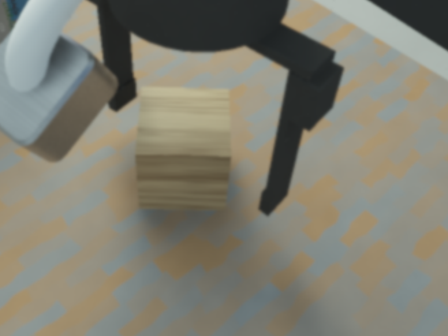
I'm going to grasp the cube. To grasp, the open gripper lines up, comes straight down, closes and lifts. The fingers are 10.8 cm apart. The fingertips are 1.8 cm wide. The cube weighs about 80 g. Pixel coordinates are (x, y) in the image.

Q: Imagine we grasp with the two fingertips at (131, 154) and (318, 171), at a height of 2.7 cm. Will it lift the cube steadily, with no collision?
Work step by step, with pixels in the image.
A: Way in: clear.
The fingers overlap it by 2.4 cm from their tips.
Width at the pads: 5.1 cm
Once gripped, the pads press on it head-on.
Weight: about 80 g
Center of mass: (183, 149), 0.9 cm horizontally from the middle of where it's gripped
The pads can hold that.
Answer: Yes
